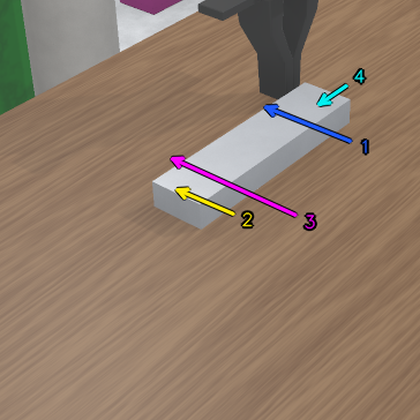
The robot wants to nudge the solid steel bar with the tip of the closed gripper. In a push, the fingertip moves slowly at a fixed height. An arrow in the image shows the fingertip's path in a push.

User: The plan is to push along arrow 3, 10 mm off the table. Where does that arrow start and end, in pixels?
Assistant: From [295, 214] to [172, 158]

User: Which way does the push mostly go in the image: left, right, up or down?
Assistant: left

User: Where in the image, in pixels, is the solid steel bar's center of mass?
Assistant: [257, 150]

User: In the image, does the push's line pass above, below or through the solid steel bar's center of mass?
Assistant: Below it

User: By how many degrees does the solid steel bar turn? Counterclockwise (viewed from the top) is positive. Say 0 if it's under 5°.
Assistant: -42
